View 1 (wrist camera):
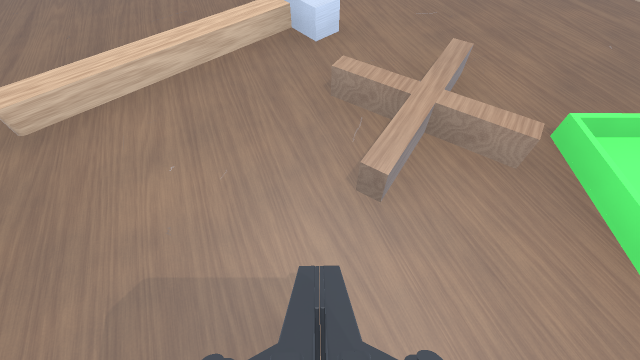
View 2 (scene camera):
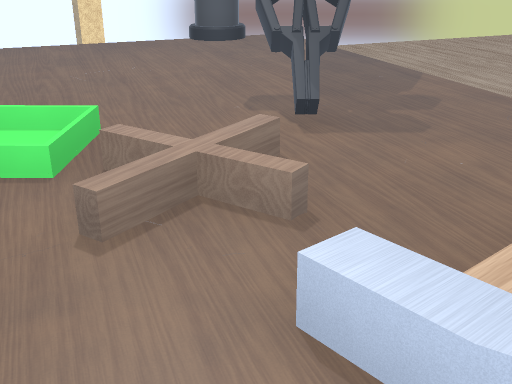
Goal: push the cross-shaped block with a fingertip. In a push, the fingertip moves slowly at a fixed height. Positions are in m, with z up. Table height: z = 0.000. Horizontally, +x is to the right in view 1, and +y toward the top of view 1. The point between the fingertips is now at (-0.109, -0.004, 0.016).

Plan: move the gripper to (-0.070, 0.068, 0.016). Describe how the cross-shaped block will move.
It slides along with almost no turn.
